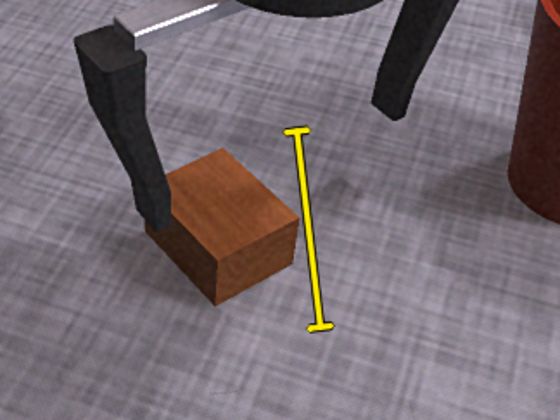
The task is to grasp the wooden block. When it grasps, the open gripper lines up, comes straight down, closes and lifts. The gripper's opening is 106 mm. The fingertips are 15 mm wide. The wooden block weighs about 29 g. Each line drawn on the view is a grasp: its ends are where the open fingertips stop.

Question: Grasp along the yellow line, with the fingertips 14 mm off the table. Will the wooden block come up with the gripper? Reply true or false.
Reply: false
